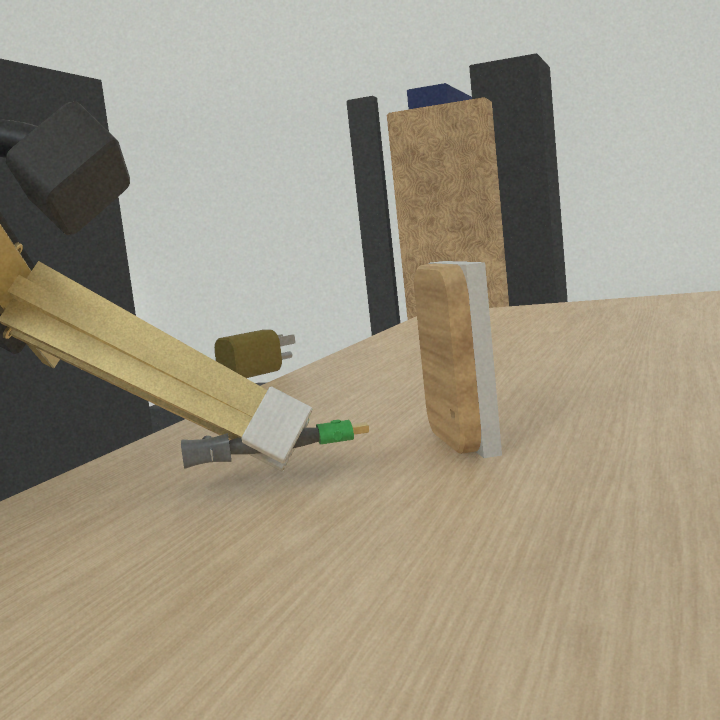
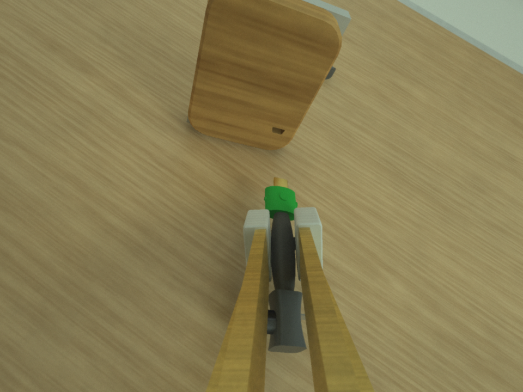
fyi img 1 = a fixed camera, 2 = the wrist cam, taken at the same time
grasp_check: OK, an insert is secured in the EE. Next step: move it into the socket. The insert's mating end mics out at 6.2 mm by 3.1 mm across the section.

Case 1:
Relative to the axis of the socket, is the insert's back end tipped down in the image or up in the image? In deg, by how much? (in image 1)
0.0°

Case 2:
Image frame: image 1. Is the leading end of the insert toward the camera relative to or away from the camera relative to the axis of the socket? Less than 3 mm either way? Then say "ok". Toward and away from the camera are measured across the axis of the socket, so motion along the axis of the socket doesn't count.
ok

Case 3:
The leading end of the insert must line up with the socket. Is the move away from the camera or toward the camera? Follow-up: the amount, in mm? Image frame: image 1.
0.1 mm toward

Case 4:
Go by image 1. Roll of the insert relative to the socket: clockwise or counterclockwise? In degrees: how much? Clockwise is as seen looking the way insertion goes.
0.0°
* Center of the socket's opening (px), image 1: (452, 414)
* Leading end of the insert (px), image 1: (367, 427)
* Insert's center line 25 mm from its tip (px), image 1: (298, 437)
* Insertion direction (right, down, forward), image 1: [0.98, -0.13, 0.15]
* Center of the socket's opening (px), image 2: (277, 130)
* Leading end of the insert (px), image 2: (279, 180)
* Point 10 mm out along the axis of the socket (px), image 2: (278, 145)
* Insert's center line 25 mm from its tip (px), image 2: (281, 231)
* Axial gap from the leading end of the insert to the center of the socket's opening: 31.8 mm
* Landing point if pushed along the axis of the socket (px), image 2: (277, 130)
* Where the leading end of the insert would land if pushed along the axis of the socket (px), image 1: (452, 414)
